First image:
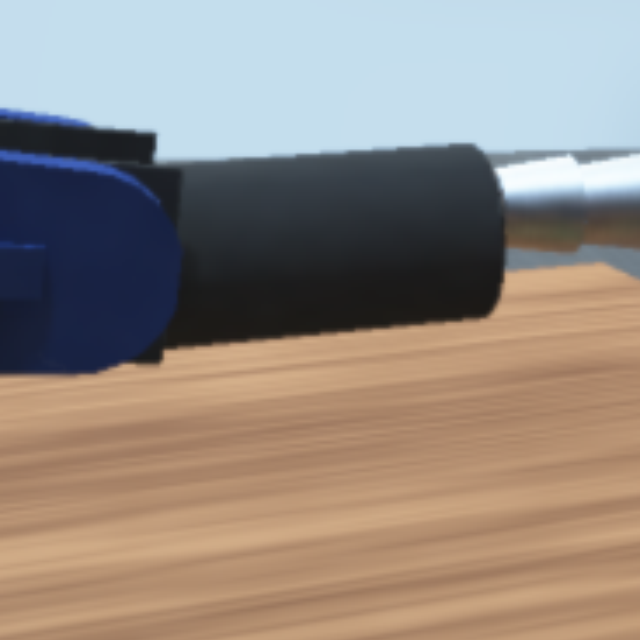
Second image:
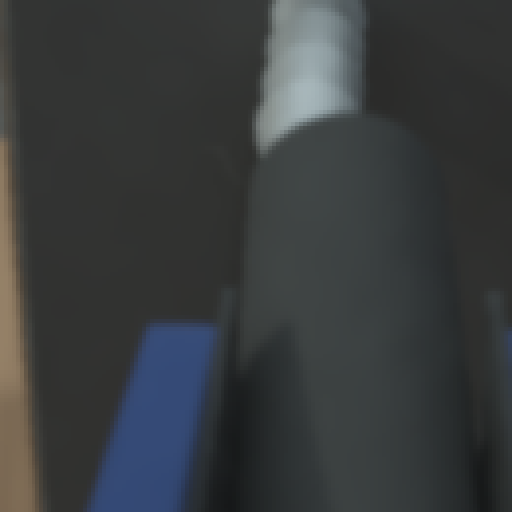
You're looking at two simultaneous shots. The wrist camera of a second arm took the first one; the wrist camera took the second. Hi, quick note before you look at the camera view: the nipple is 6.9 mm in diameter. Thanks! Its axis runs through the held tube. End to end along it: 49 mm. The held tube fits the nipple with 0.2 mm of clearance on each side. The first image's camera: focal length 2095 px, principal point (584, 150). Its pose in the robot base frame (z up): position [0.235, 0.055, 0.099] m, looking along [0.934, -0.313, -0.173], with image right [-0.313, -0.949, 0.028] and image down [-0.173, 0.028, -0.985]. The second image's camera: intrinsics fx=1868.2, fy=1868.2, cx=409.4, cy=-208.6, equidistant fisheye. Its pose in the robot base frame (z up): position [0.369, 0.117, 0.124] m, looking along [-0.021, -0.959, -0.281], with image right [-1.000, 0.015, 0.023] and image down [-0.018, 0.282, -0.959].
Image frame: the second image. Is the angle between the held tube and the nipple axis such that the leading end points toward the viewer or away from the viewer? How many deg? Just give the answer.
2° toward
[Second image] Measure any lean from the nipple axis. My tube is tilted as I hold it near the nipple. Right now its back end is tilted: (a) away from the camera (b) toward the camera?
a
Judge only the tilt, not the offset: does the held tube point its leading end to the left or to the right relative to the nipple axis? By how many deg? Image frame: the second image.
2° left
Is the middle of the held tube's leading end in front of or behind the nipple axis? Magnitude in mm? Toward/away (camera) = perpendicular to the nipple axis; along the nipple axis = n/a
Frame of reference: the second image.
0.9 mm behind
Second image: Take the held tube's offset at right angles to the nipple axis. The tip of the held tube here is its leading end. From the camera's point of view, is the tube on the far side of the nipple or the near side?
The far side
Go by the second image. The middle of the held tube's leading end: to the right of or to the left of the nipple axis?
Right
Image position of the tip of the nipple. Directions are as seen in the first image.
(495, 208)
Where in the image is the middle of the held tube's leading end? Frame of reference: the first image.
(480, 230)
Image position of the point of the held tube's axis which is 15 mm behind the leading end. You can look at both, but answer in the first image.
(262, 248)
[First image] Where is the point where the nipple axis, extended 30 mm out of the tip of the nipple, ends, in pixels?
(51, 225)
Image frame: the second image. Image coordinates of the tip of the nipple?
(307, 168)
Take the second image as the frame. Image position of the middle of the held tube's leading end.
(347, 196)
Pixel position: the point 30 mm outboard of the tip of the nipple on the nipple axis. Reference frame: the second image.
(285, 461)
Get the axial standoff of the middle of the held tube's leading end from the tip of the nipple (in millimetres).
1.7
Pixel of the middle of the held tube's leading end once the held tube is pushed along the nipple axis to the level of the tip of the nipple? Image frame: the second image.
(347, 182)
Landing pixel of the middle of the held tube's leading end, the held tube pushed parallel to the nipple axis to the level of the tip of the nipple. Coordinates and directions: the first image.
(504, 229)
